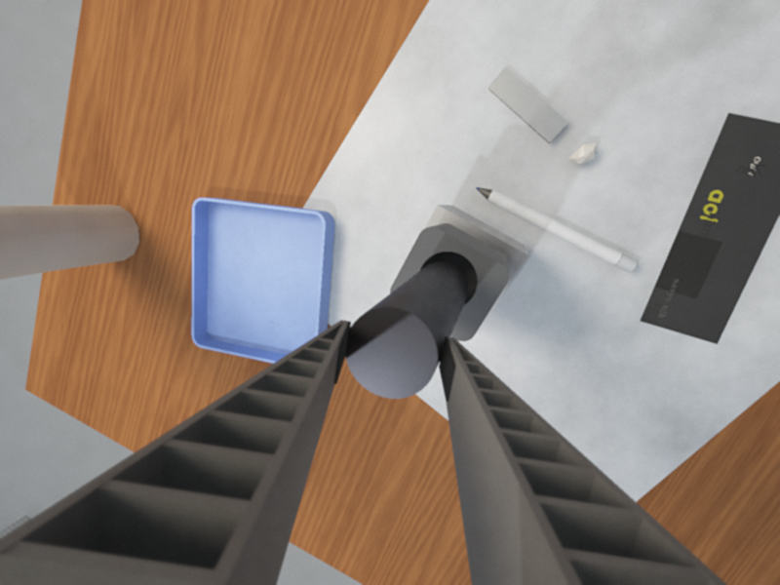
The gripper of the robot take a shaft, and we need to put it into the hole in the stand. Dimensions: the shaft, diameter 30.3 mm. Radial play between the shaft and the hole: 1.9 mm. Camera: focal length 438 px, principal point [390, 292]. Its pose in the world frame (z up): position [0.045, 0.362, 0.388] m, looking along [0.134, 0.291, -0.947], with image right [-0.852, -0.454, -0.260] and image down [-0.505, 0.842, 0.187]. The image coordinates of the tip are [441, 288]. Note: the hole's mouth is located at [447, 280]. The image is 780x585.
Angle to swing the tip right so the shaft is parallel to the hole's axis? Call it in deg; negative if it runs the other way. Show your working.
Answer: Tip at [441, 288]
50 mm back along its center line: [425, 308]
If it were straight, that would be at [424, 308]
The difference has a component of 0.7 px right
At about 2.18 px/mm, that's 0.7 / 2.18 = 0.3 mm
Its back end leans asin(0.3 / 50) = 0° that way
Answer: 0
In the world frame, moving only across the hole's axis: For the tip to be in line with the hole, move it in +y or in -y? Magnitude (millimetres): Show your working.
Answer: Move right ≈ 2.3 mm, along [-0.88, -0.47, 0.00]
Move down in the image ≈ -3.1 mm, along [-0.47, 0.88, 0.00]
y: 2.3 × -0.47 + -3.1 × 0.88 = -3.8 mm
Answer: -y, 3.8 mm
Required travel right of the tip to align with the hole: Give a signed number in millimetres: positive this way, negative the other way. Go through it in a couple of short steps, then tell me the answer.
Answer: Tip at [441, 288], hole at [447, 280]
Gap along the axis ≈ 7.9 mm
Pushed straight in, it lands at [443, 286]
Its miss has a component of 4.1 px left
Scale that way ≈ 1.73 px/mm
Offset = 4.1 / 1.73 = 2.4 mm
Answer: 2.4
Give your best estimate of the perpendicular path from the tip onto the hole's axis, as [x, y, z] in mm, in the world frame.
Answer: [-0.6, -3.8, 0.0]
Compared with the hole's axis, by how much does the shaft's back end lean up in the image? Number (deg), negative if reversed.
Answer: 0
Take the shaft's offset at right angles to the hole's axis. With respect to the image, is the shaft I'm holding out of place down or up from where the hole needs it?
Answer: down
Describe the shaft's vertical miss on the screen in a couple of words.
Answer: Too far down
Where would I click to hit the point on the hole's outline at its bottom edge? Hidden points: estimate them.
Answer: [446, 309]
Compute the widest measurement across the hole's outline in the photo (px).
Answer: 59 px
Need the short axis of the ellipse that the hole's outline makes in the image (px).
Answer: 58 px
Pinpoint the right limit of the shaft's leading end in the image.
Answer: [468, 289]
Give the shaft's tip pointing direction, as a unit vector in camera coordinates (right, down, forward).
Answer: [0.25, -0.19, 0.95]
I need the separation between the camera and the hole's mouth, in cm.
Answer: 25.4 cm
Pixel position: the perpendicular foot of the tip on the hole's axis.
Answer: [445, 283]
